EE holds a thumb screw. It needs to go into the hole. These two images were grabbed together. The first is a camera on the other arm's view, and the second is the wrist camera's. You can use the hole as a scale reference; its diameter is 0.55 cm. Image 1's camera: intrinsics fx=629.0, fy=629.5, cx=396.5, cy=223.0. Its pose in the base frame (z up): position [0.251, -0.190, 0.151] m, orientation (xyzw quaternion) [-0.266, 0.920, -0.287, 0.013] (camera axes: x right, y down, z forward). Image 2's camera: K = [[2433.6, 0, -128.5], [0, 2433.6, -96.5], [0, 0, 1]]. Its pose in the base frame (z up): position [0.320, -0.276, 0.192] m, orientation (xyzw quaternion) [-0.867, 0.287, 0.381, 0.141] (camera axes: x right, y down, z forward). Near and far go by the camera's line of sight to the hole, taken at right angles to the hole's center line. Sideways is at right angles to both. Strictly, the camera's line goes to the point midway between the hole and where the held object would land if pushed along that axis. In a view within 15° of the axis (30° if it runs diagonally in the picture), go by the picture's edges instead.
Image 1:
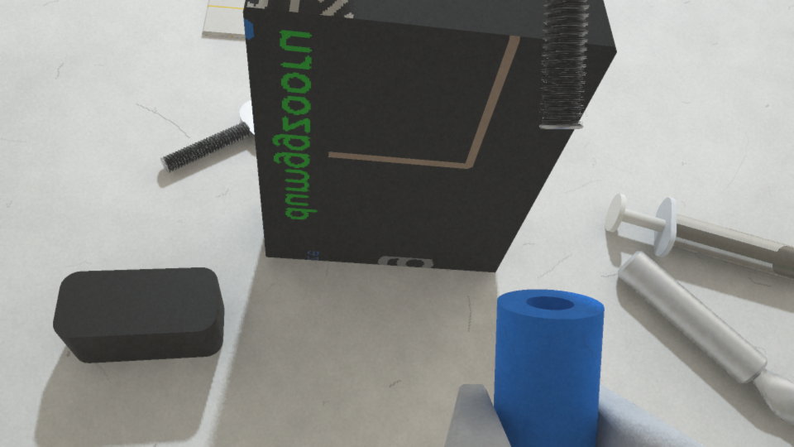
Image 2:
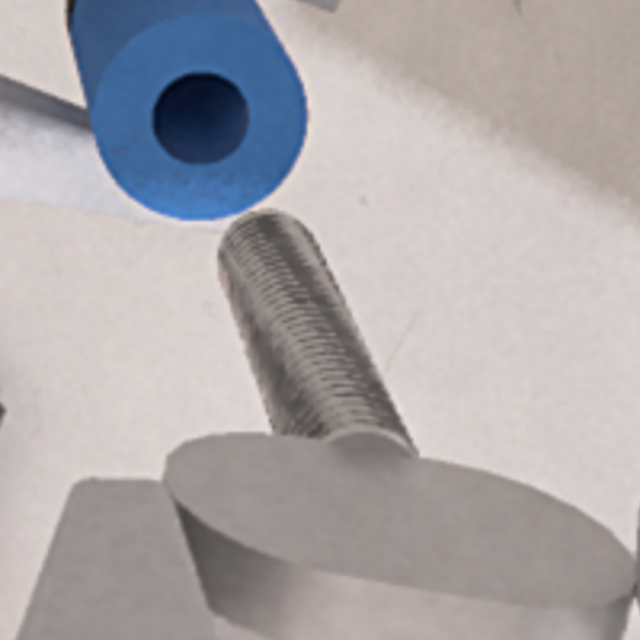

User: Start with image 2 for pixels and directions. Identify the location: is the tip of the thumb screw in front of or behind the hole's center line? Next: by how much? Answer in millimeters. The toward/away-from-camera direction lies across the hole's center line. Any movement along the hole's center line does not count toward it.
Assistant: behind, 1.3 mm
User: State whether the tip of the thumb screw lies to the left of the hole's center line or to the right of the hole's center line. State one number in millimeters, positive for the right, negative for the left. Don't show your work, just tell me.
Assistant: 0.4
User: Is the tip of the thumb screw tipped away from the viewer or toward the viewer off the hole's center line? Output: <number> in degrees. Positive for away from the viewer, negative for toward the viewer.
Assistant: 1
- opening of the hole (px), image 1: [549, 302]
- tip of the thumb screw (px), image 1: [560, 128]
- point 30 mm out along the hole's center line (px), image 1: [562, 32]
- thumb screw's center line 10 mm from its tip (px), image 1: [564, 35]
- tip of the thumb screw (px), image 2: [266, 256]
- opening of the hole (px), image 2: [200, 118]
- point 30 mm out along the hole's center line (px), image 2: [280, 312]
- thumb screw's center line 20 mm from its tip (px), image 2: [333, 420]
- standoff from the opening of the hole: 19.8 mm
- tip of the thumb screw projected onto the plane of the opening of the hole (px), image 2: [216, 136]
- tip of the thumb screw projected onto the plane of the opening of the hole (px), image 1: [552, 300]
